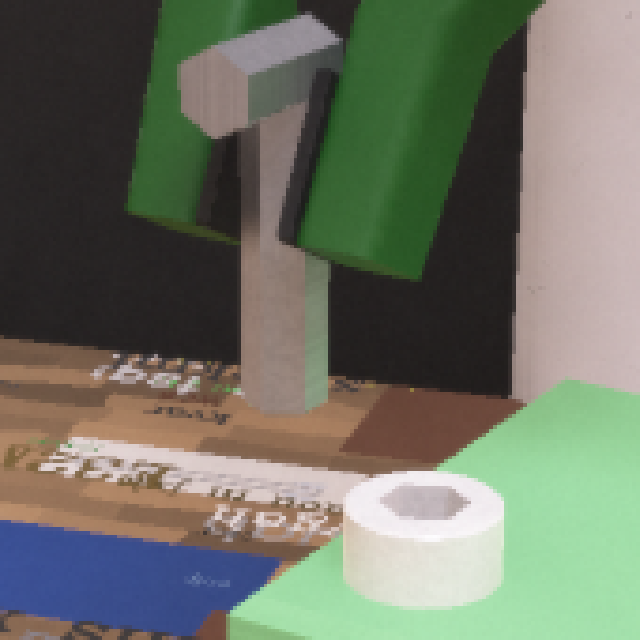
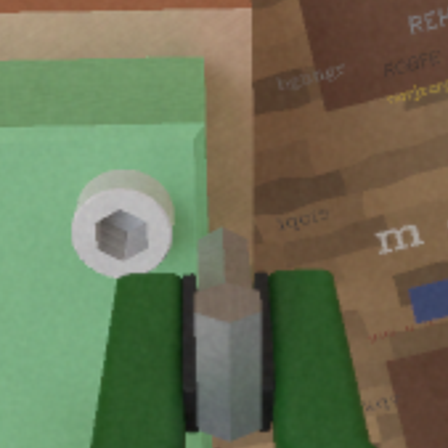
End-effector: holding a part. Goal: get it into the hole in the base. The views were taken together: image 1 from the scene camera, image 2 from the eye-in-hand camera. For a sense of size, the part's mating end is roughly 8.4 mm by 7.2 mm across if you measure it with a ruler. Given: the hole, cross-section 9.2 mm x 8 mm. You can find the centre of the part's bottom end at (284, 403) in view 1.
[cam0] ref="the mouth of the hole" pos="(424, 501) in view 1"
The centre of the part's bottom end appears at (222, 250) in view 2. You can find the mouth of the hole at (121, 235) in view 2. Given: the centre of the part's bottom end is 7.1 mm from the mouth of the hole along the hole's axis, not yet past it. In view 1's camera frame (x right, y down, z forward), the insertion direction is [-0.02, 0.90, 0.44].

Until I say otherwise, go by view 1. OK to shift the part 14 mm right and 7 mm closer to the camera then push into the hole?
Yes. It's already straight, so go ahead.
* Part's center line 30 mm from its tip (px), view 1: (284, 100)
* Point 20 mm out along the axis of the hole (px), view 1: (430, 304)
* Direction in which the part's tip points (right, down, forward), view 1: [-0.02, 0.90, 0.44]
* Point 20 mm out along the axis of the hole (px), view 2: (110, 305)
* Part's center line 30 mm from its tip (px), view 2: (228, 372)
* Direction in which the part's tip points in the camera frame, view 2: [-0.02, -0.39, 0.92]
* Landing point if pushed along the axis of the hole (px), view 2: (221, 228)
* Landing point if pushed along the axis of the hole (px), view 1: (284, 470)
